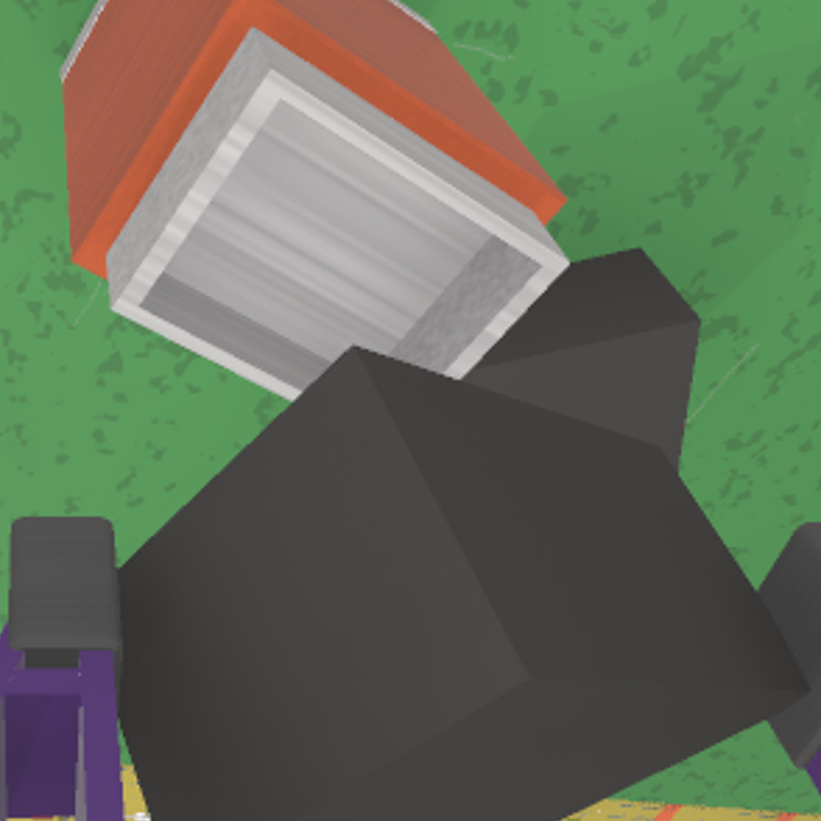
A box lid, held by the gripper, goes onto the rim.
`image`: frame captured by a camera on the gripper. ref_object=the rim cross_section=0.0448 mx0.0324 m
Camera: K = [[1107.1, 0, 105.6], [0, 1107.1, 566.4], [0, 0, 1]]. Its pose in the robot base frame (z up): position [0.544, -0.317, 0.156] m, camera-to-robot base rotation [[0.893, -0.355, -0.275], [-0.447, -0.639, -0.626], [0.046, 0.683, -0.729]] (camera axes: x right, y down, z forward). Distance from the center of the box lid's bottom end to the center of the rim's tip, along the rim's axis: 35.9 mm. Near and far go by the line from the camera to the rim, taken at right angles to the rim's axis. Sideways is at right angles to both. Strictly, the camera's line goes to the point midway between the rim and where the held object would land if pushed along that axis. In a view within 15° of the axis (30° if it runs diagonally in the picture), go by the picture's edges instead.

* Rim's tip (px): (339, 286)
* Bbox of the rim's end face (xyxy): [111, 68, 570, 452]
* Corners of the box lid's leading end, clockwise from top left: (80, 602), (351, 341), (658, 444), (396, 629)
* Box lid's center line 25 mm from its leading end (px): (491, 747)
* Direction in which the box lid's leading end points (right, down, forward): [-0.29, -0.83, 0.47]
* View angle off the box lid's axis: 65°
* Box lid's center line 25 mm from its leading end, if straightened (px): (446, 714)

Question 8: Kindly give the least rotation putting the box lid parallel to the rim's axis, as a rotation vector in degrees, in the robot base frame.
[-21, -5, 0]

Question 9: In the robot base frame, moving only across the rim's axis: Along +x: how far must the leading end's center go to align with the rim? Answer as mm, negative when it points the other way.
4.8

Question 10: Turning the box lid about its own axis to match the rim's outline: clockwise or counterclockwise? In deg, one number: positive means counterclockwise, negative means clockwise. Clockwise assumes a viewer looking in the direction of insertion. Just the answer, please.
2

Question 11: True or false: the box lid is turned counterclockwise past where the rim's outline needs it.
False

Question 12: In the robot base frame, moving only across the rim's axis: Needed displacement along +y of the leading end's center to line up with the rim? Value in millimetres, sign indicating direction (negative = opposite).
4.6

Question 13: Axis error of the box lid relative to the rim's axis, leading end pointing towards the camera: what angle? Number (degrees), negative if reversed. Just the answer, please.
21

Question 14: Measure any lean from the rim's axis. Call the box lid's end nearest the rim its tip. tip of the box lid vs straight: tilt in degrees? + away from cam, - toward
-21°

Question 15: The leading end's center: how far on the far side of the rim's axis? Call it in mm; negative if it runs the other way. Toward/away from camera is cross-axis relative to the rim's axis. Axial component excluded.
4.7

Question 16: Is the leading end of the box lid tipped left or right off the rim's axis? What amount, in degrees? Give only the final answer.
Left, 6°

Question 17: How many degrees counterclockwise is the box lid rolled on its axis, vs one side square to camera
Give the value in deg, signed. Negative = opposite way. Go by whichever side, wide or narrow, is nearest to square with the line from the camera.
30

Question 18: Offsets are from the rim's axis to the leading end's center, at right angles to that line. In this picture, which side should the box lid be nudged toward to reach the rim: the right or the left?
It should be nudged toward the right.

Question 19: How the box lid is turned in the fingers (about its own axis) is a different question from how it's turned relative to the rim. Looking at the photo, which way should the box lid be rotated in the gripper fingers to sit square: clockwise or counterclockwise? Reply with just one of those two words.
counterclockwise

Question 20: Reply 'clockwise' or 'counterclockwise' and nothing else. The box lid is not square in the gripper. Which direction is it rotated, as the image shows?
clockwise
